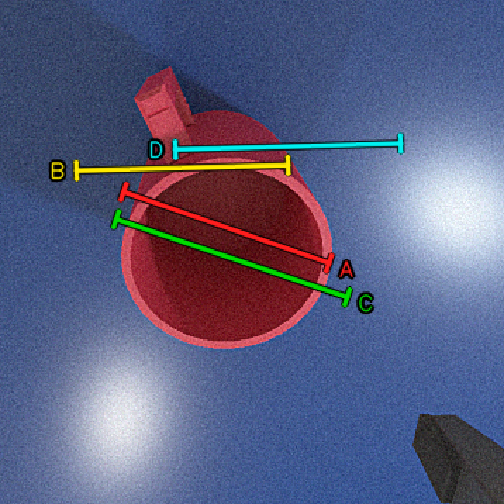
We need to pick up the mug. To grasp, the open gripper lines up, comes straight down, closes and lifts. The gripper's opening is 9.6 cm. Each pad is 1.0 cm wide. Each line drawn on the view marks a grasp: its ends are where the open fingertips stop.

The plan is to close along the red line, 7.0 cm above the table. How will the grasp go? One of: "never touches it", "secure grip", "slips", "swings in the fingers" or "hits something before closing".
secure grip
